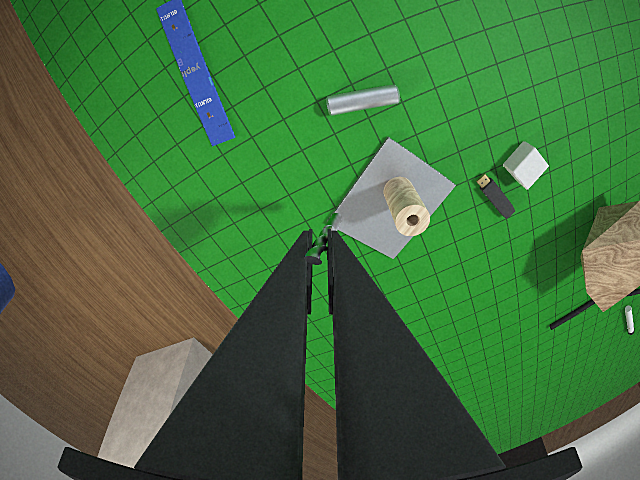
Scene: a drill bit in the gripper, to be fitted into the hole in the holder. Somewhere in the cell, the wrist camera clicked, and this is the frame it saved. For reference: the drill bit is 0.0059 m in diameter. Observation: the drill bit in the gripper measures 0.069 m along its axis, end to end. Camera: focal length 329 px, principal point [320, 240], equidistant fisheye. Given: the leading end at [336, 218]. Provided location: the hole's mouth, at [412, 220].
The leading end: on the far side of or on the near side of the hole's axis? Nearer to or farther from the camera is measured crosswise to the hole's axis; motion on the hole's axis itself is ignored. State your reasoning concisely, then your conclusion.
Leading end at [336, 218], hole at [412, 220]
Gap along the axis ≈ 1.0 mm
Pushed straight in, it lands at [336, 217]
Its miss has a component of 24.8 px to the near side
Scale that way ≈ 1.64 px/mm
Offset = 24.8 / 1.64 = 15.1 mm
Answer: Near side

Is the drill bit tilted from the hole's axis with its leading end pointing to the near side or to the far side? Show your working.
Leading end at [336, 218]
50 mm back along its center line: [321, 244]
If it were straight, that would be at [341, 282]
The difference has a component of 36.8 px to the near side
At about 2.14 px/mm, that's 36.8 / 2.14 = 17.2 mm
Its tail end leans asin(17.2 / 50) = 20° that way, so its leading end points to the far side
Answer: Far side

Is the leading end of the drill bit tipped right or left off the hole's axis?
Right

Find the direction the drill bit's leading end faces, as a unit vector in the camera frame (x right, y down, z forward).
[0.16, -0.26, 0.95]

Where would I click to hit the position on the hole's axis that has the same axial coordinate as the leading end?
[413, 221]
